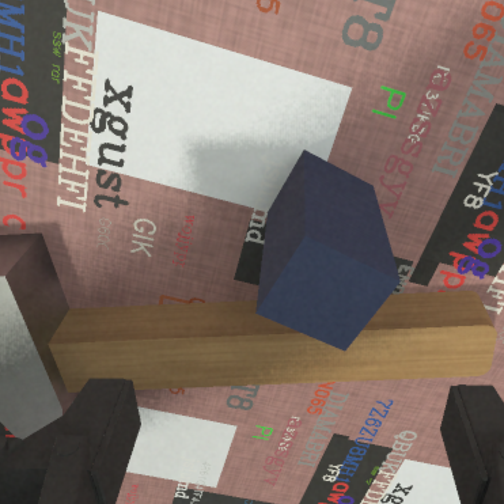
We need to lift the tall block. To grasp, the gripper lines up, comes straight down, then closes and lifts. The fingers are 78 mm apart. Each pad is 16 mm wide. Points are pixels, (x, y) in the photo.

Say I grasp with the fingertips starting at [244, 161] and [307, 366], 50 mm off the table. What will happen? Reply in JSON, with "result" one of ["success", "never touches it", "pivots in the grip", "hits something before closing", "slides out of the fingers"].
{"result": "slides out of the fingers"}
